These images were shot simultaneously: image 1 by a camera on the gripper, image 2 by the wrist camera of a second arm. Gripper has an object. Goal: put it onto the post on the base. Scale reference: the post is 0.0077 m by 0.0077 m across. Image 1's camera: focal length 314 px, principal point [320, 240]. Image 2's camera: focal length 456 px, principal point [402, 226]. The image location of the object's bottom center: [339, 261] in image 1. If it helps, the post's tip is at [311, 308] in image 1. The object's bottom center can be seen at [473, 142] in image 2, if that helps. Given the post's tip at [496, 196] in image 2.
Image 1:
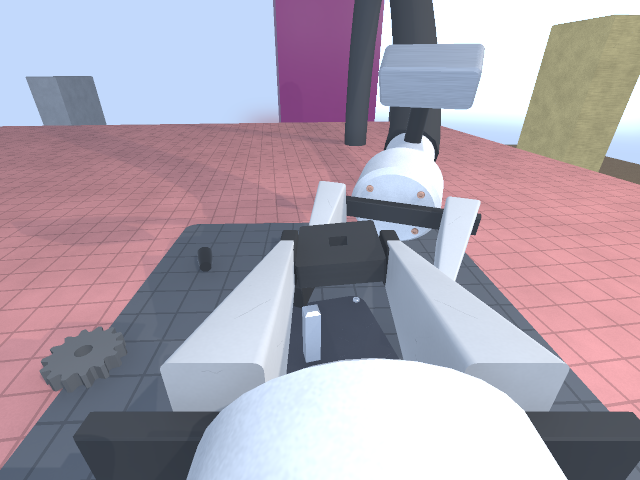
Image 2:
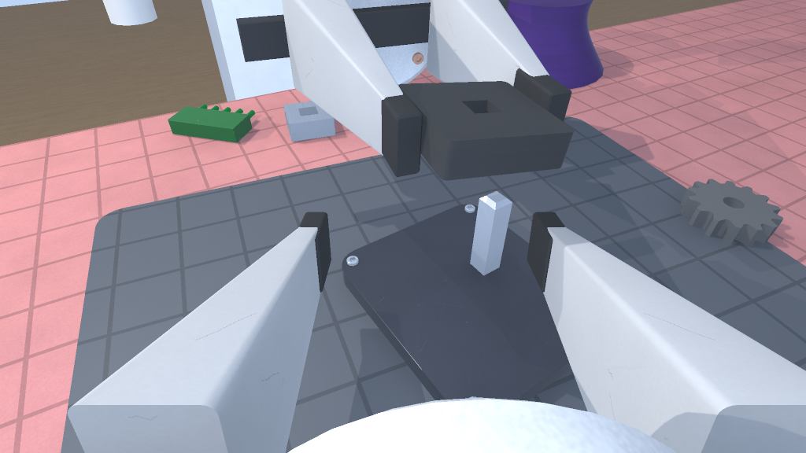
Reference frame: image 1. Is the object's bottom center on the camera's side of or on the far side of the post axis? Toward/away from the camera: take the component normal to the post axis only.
far side

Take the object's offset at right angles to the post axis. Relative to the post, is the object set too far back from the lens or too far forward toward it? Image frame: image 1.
Too far back from the lens, 3.9 mm.

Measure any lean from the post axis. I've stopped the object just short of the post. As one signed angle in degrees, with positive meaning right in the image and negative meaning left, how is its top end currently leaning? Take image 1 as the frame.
-6°

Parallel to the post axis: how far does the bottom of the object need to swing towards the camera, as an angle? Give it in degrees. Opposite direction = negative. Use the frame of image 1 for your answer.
1

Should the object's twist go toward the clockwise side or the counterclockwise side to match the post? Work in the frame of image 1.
counterclockwise

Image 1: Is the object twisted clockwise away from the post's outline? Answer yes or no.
Yes
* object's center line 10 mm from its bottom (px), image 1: [338, 242]
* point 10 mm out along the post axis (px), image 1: [311, 291]
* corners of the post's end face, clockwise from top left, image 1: [305, 306], [315, 304], [317, 310], [307, 312]
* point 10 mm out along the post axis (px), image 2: [500, 171]
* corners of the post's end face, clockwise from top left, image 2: [486, 195], [496, 190], [506, 198], [496, 202]
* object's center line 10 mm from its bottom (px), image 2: [481, 108]
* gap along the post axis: 24.6 mm
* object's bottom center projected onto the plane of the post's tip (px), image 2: [465, 211]
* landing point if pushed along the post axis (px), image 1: [337, 303]
